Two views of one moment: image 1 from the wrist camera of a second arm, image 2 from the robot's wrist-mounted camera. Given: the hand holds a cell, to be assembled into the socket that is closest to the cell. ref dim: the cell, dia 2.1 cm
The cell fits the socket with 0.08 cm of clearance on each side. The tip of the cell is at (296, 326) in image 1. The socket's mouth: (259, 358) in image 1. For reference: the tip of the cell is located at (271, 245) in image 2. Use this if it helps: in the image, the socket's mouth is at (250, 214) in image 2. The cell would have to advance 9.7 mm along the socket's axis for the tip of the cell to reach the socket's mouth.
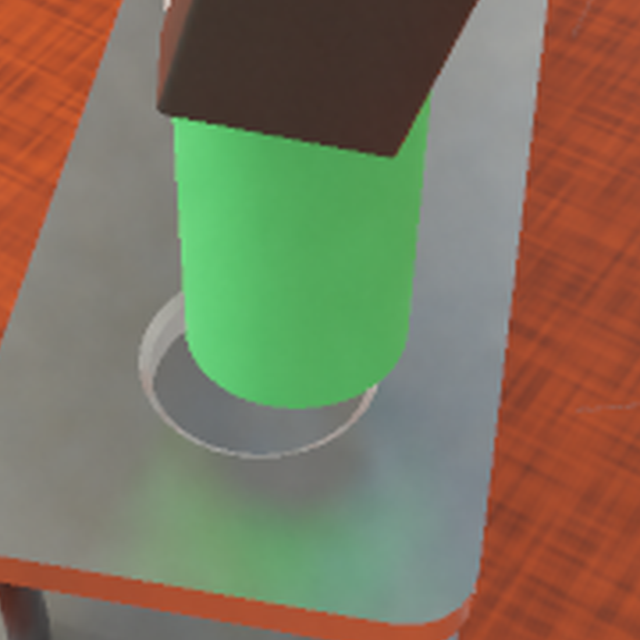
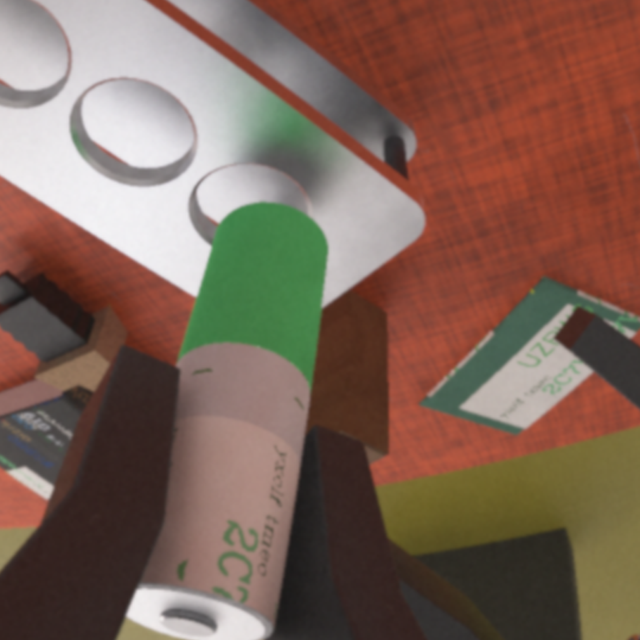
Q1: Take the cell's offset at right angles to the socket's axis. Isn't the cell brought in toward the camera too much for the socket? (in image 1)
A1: Yes
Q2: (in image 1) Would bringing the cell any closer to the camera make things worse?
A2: Yes
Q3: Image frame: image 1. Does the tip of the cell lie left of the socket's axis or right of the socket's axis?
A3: right
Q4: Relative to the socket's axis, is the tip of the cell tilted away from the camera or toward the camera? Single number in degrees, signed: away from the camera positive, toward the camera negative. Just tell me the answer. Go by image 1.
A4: -3
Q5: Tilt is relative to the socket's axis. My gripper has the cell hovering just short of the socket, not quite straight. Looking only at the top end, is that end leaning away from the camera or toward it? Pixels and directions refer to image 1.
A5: Away from the camera.
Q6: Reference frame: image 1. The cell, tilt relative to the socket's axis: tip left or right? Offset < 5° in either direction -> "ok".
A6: ok
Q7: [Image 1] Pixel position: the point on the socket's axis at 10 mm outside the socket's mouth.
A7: (260, 294)
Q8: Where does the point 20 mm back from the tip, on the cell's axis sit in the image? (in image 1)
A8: (298, 168)
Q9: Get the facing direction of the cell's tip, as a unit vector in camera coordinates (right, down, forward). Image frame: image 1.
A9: [0.10, 0.63, 0.77]
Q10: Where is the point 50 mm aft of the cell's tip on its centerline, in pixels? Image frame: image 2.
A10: (219, 485)
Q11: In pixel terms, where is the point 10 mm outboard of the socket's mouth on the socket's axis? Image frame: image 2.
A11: (244, 249)
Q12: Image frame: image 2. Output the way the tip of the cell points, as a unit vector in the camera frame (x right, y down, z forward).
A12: [0.18, -0.64, 0.74]
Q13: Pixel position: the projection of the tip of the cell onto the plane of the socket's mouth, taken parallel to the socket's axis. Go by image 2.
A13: (275, 211)
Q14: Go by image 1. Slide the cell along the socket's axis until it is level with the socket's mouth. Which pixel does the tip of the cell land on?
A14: (293, 388)
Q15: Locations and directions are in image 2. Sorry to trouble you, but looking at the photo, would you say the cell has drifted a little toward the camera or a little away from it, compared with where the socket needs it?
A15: toward
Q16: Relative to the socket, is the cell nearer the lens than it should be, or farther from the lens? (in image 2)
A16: Nearer
